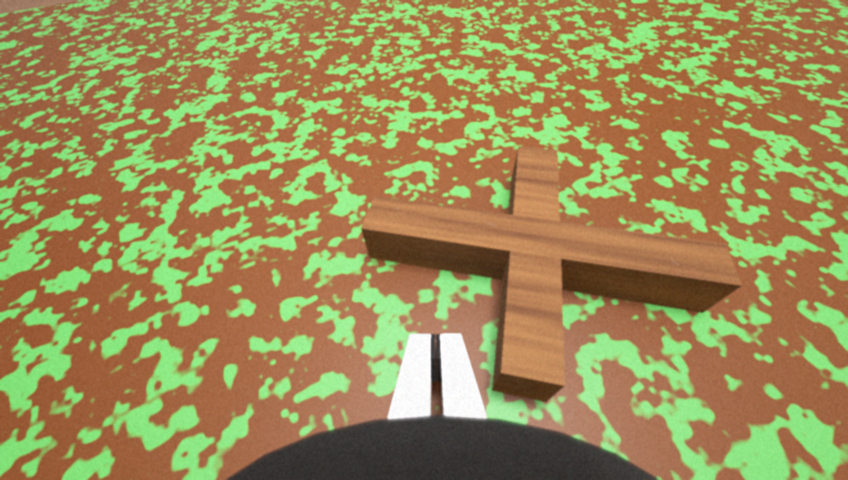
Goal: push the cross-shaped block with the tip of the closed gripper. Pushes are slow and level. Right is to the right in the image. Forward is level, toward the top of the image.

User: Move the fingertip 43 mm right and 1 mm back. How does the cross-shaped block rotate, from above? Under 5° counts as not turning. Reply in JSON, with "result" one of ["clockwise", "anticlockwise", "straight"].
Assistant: {"result": "anticlockwise"}
